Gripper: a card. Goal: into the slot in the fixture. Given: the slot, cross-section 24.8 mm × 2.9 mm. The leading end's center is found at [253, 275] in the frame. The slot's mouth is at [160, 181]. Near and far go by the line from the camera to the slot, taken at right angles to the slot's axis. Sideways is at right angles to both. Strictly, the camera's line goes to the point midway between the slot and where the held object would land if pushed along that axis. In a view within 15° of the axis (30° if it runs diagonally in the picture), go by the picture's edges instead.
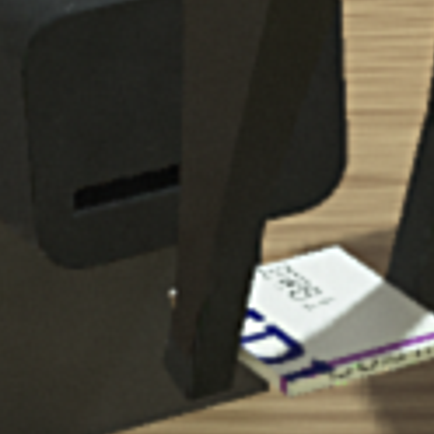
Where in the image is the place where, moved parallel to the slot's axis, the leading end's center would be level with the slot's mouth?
[162, 208]

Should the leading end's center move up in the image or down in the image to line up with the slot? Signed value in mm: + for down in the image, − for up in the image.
-3

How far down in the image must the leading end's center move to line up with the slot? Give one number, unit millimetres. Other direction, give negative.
-3

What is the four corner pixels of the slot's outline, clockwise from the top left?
[74, 191], [243, 150], [244, 170], [76, 212]

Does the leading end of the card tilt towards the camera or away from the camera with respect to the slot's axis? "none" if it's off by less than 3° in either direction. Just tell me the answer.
none

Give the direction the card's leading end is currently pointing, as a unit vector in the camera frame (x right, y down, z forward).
[-0.50, -0.41, 0.76]

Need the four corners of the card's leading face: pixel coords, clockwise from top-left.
[169, 290], [335, 246], [336, 261], [170, 305]

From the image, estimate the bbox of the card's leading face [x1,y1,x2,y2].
[169, 246, 336, 305]

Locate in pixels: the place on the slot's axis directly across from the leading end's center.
[251, 247]

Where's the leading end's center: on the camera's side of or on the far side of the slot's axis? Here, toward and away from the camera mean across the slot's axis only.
Far side

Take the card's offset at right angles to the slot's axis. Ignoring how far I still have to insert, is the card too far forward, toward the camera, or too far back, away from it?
It's too far back.

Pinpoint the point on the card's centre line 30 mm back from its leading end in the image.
[368, 360]
